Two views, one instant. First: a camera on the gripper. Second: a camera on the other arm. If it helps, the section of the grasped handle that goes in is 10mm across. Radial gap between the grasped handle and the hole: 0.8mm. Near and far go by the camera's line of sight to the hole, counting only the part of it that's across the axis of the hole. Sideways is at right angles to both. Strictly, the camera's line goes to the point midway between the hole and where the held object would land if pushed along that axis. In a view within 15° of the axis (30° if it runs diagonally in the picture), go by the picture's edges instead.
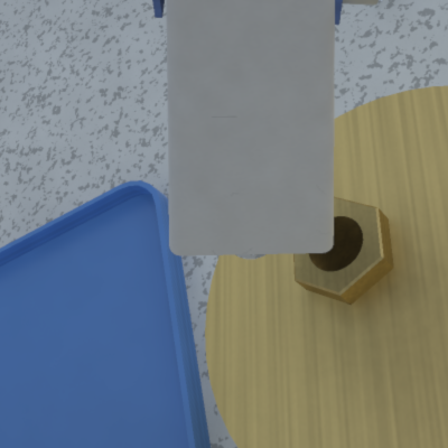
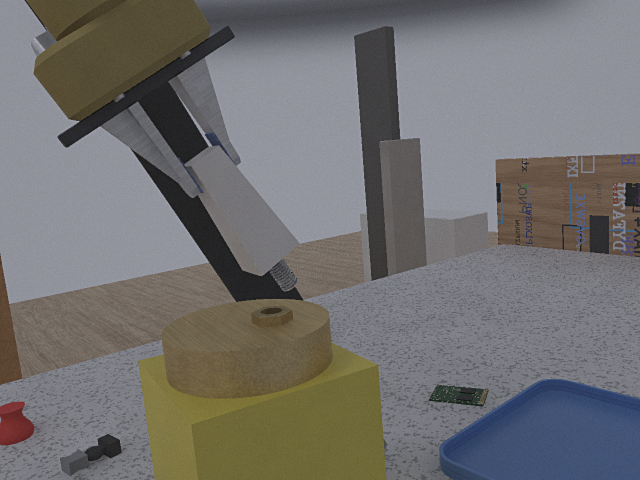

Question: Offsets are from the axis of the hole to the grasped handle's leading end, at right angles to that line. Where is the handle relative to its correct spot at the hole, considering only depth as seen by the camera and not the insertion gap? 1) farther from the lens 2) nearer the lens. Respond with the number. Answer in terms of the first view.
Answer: 1
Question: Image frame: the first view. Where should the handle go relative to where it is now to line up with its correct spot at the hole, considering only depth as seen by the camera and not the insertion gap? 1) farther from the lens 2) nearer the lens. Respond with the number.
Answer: 2
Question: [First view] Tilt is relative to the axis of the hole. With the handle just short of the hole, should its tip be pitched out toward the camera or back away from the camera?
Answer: Out toward the camera
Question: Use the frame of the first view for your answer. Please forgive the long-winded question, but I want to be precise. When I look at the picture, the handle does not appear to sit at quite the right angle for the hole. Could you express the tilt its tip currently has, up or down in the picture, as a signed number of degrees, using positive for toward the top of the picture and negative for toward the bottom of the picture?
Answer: -22°
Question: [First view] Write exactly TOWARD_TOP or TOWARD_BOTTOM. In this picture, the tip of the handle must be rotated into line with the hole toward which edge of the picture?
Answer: TOWARD_TOP
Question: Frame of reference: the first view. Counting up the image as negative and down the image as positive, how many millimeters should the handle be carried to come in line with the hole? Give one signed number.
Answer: -9 mm
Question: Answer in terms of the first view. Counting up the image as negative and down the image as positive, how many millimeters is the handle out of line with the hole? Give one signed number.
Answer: +9 mm
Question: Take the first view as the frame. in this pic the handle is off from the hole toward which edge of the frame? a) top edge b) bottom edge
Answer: b
